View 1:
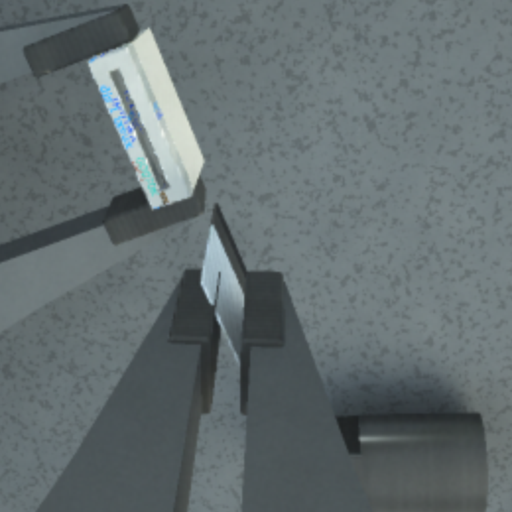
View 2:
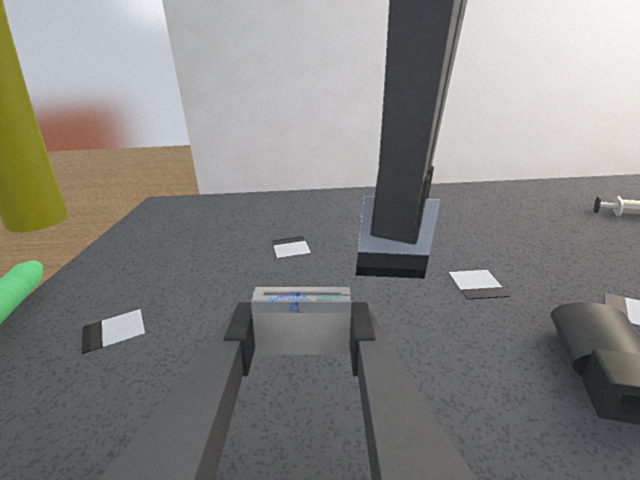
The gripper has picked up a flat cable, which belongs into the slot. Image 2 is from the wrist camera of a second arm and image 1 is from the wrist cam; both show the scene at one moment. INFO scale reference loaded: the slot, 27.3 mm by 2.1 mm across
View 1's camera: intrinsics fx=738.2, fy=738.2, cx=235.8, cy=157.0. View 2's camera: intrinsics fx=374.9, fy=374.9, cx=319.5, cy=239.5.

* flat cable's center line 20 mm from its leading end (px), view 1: (232, 306)
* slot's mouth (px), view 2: (301, 293)
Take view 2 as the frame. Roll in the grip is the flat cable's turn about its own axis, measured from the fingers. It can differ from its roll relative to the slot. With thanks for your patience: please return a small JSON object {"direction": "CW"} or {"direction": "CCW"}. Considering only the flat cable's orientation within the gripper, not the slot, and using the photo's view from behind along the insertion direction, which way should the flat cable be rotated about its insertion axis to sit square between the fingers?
{"direction": "CW"}
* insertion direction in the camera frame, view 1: [0.08, -0.33, 0.94]
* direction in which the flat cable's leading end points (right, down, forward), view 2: [-0.05, 0.90, 0.44]
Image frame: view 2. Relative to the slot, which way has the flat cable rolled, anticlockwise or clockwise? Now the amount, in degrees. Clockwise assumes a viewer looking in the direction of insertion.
0°
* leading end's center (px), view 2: (389, 276)
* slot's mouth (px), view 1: (139, 131)
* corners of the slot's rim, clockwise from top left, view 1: (108, 72), (118, 69), (169, 188), (160, 191)
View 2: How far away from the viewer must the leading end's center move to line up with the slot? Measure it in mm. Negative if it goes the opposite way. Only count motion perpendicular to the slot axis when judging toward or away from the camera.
-12.3
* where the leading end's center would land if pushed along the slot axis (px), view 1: (238, 252)
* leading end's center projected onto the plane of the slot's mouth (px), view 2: (389, 278)
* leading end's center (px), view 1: (238, 254)
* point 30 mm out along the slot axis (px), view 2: (299, 214)
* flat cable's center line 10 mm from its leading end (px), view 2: (393, 253)
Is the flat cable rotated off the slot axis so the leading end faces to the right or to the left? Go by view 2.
left
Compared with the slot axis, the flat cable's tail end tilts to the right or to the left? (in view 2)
right
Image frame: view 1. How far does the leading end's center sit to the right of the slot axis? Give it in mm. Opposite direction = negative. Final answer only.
+28.4
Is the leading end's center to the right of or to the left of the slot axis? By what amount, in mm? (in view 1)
right, 28.4 mm
